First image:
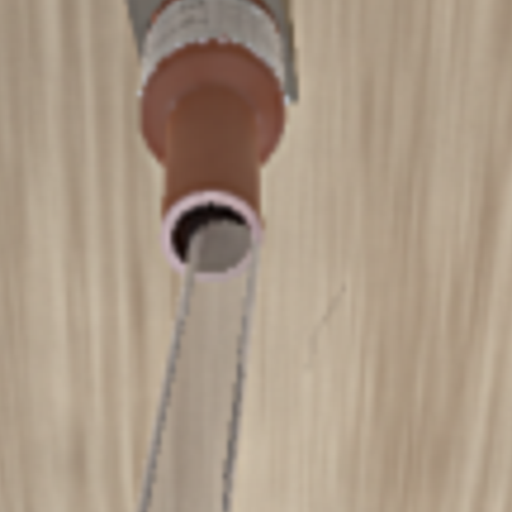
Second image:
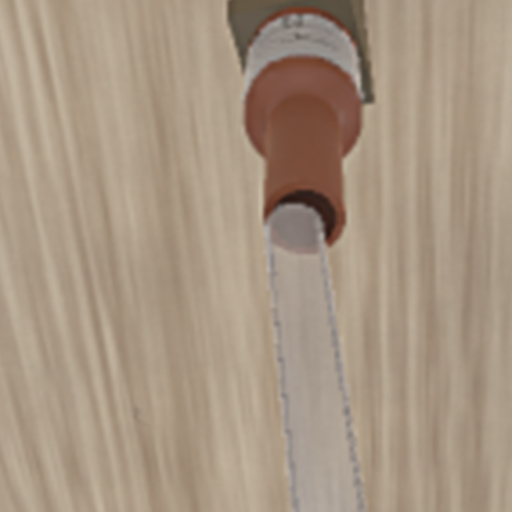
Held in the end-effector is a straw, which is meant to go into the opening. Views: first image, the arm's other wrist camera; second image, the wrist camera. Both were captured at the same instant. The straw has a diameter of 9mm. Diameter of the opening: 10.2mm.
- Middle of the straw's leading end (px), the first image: [224, 255]
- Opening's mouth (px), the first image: [211, 238]
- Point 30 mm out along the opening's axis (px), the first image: [209, 370]
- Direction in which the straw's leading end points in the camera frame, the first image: [0.11, -0.49, 0.86]
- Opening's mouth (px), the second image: [304, 218]
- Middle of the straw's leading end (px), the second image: [293, 228]
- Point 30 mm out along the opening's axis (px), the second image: [305, 327]
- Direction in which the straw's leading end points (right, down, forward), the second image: [-0.11, -0.71, 0.70]
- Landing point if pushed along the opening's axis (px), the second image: [293, 217]
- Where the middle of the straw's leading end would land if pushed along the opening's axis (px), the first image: [224, 241]

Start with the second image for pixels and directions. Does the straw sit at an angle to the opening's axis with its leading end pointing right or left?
Left

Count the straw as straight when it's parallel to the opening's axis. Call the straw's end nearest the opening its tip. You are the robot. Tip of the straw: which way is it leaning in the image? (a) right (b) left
b

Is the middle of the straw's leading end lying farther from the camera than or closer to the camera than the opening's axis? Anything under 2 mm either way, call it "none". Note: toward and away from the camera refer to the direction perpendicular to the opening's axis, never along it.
none

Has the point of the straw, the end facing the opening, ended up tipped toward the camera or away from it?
Toward the camera

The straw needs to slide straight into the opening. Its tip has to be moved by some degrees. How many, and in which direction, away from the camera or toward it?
5 degrees, away from the camera.

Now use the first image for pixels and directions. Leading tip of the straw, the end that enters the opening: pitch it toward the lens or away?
Toward the lens

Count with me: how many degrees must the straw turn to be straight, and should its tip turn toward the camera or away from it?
5 degrees, toward the camera.
